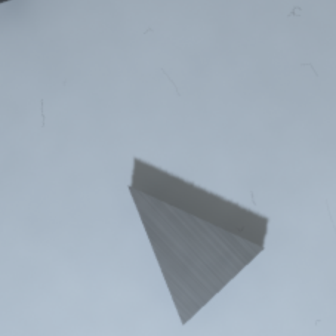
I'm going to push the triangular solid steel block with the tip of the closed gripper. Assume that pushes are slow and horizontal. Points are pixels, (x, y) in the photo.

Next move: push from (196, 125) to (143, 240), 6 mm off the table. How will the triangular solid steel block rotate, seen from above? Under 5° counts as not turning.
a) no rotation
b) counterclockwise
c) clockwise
b
